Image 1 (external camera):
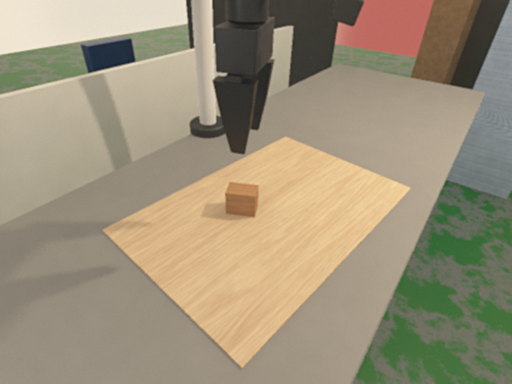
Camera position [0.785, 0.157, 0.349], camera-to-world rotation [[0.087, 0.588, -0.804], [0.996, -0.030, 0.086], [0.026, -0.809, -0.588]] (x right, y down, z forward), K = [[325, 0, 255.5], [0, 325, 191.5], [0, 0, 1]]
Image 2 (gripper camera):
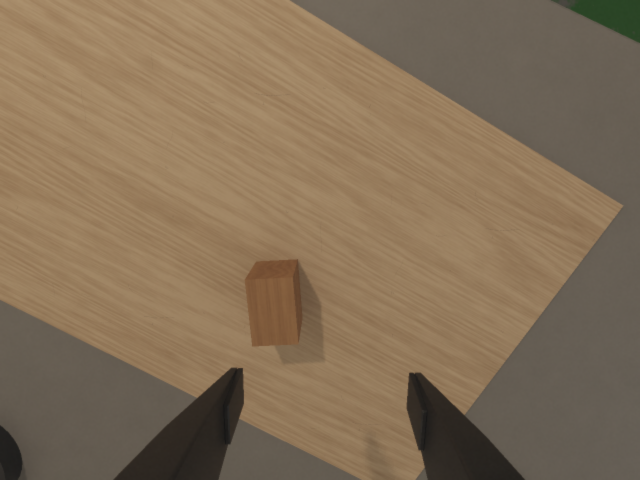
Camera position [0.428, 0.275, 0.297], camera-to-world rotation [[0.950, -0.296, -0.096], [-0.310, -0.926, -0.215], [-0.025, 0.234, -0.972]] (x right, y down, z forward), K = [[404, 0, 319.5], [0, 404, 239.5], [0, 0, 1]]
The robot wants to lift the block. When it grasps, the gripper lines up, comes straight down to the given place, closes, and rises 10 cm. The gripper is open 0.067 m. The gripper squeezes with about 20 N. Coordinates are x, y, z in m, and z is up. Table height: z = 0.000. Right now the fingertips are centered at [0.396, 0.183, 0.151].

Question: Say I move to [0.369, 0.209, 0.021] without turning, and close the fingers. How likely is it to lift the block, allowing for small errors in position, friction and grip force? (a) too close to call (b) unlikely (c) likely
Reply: a

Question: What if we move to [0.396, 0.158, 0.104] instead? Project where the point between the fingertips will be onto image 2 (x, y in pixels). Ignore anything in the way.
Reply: [340, 377]

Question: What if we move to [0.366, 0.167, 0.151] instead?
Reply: [268, 437]

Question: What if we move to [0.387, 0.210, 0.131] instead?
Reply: [286, 316]

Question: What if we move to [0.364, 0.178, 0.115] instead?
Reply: [268, 371]
